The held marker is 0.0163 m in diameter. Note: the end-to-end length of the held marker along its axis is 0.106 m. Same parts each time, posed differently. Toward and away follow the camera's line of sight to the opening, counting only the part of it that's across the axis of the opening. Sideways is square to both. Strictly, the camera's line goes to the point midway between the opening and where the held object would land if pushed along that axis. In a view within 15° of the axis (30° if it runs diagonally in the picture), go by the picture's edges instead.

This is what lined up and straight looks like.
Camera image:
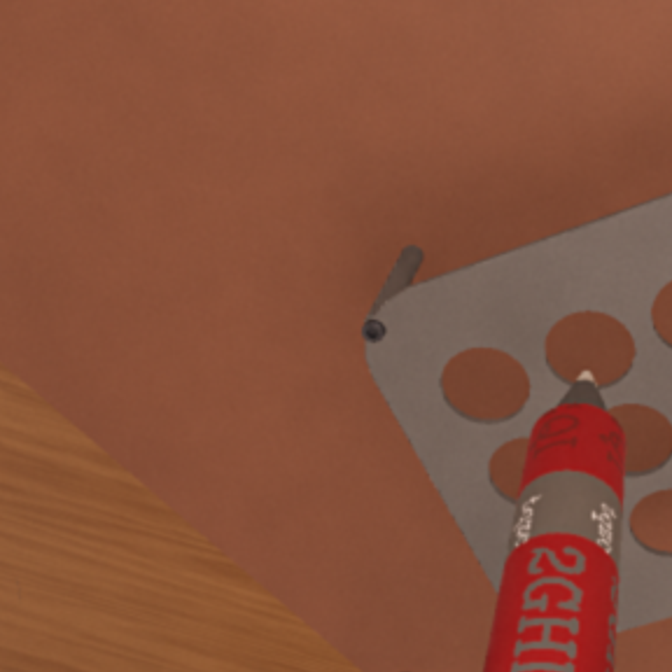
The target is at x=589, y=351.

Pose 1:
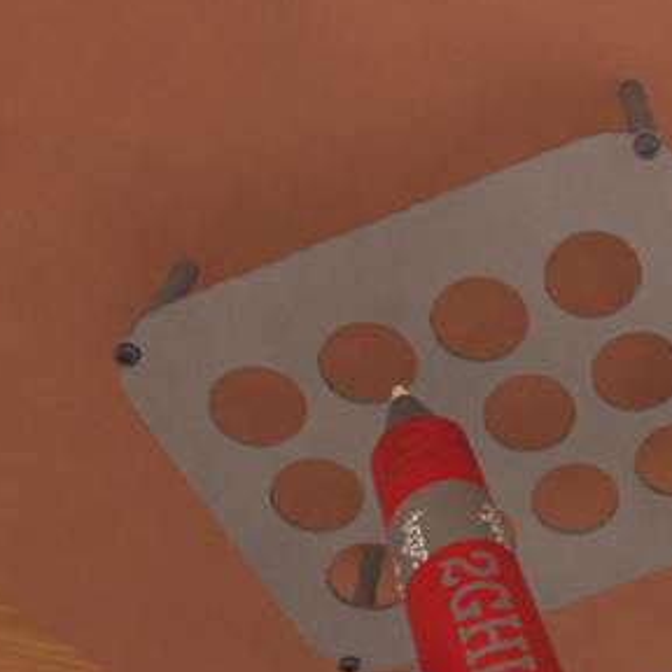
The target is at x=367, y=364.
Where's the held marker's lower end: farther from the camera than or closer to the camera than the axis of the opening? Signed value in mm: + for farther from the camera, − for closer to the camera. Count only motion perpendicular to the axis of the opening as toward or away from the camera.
1.3

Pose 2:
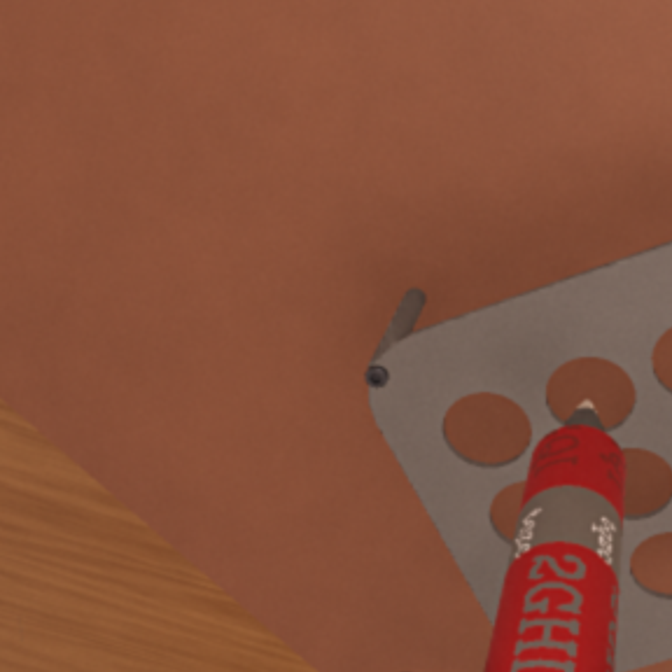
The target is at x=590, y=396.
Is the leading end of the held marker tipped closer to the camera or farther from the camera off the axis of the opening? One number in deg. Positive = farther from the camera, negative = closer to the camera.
4
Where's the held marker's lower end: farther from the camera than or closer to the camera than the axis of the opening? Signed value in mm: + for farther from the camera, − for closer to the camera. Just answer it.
-2.7

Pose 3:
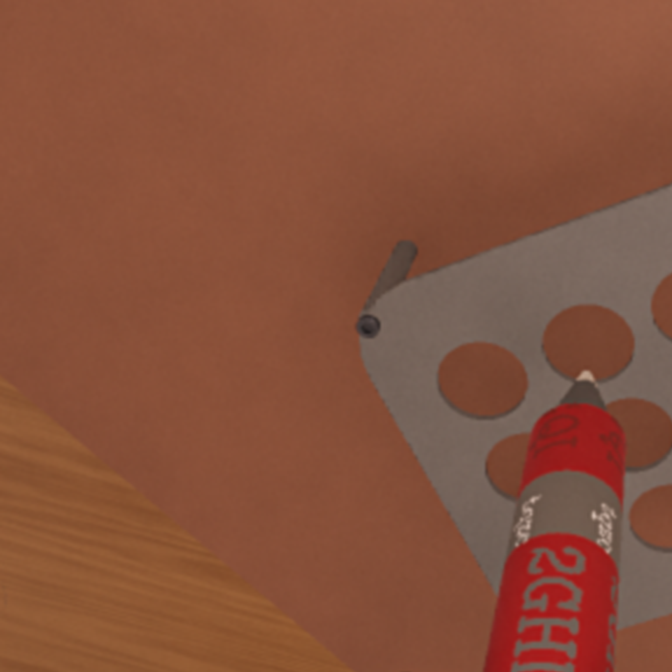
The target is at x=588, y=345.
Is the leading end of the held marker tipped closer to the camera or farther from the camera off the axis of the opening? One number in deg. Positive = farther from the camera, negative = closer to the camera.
0
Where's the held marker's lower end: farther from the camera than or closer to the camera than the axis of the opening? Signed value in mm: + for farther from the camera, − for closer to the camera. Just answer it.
2.4

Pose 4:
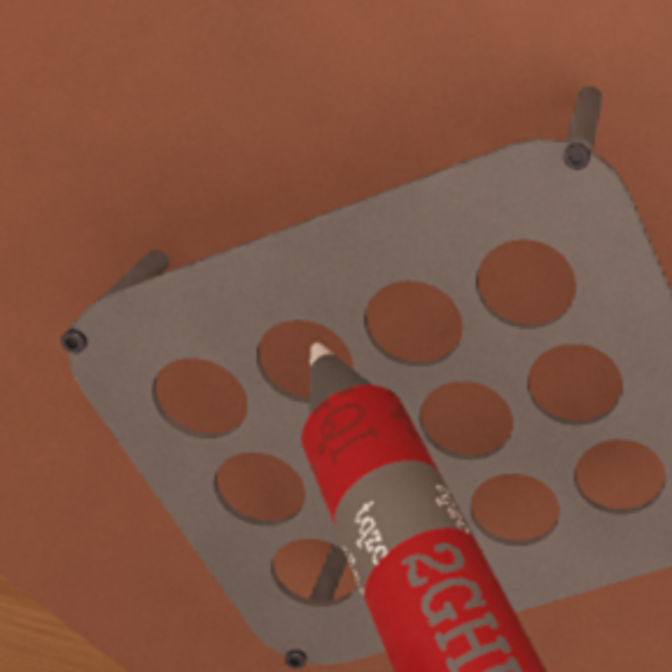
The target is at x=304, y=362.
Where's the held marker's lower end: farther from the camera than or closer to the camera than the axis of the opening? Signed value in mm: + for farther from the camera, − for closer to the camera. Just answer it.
-11.3

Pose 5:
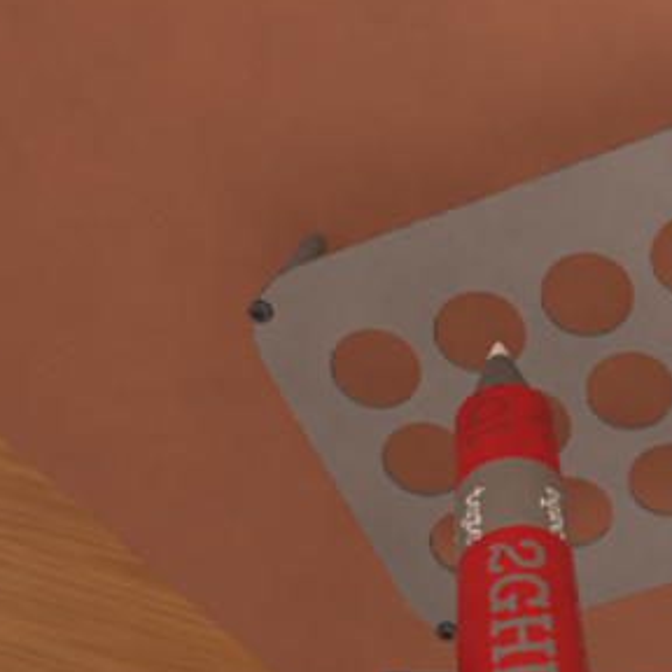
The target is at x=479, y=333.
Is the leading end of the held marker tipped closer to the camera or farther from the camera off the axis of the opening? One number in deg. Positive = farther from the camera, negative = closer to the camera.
-3
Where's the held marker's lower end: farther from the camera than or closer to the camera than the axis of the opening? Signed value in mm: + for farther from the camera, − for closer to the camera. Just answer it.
-3.6

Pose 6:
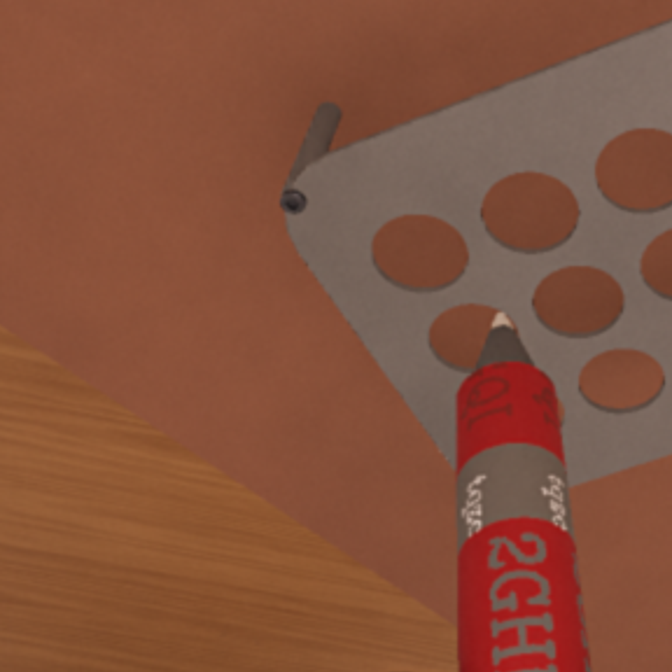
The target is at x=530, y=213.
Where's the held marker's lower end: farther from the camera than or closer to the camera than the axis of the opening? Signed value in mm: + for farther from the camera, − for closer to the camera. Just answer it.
14.6

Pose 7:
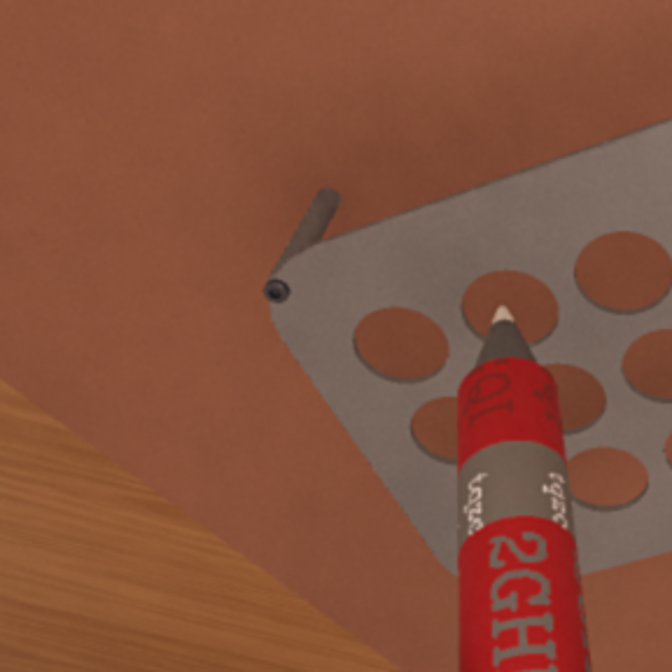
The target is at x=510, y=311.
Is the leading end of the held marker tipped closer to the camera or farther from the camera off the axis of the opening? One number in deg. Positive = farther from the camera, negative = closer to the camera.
-2
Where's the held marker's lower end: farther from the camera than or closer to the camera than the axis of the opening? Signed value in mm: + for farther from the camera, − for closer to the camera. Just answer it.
-1.3
